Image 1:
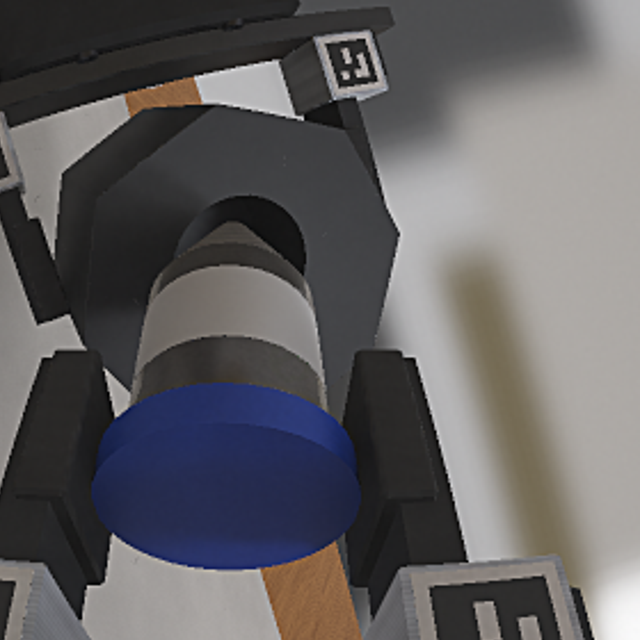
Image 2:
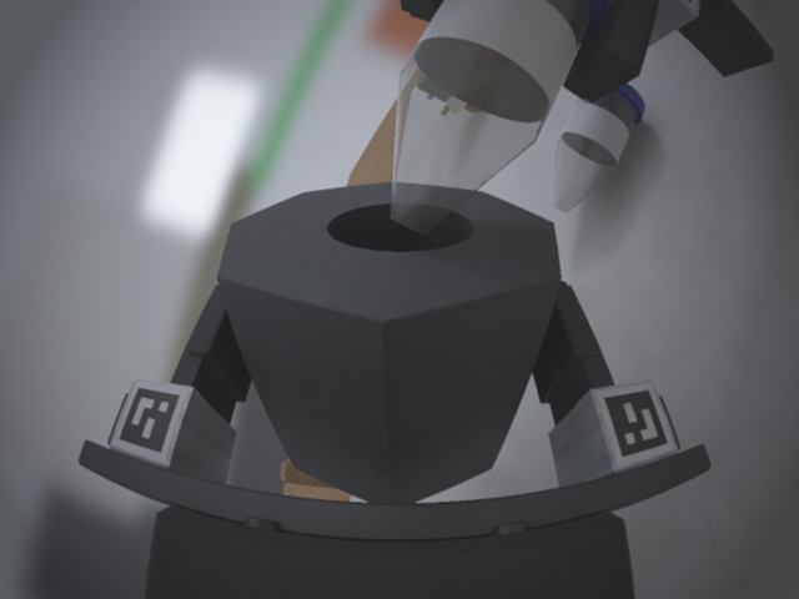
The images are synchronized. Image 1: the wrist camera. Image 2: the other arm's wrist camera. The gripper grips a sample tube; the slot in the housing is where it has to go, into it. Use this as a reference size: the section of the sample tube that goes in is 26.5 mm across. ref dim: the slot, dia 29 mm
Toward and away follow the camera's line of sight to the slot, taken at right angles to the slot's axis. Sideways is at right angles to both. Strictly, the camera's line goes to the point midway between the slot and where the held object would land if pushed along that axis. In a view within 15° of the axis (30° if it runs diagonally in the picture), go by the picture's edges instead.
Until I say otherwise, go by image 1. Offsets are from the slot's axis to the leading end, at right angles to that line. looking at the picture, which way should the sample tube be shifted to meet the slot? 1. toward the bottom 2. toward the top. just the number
1
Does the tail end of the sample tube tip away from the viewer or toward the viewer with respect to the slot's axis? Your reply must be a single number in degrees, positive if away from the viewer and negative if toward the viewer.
-9.3
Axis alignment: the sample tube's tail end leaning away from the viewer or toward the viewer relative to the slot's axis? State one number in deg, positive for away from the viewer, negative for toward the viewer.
-9.3
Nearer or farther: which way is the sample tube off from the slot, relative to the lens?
Nearer
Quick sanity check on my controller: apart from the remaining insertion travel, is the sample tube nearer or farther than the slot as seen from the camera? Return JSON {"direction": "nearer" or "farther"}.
{"direction": "nearer"}
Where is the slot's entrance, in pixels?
[242, 266]
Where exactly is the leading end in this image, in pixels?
[232, 236]
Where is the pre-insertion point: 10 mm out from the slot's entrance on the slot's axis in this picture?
[263, 279]
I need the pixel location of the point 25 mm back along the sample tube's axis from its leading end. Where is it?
[230, 317]
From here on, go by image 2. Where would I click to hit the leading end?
[407, 226]
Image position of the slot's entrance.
[400, 222]
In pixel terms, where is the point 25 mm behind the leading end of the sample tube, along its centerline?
[469, 104]
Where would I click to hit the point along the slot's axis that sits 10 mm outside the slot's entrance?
[400, 172]
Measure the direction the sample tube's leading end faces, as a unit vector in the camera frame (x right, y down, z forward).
[-0.43, 0.86, 0.27]
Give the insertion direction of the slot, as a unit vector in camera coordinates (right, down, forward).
[0.00, 0.84, 0.54]
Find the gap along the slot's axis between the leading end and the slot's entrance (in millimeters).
1.8 mm
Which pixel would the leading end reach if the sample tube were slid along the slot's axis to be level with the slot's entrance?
[407, 235]
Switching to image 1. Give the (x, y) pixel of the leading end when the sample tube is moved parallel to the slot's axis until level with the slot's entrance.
[229, 234]
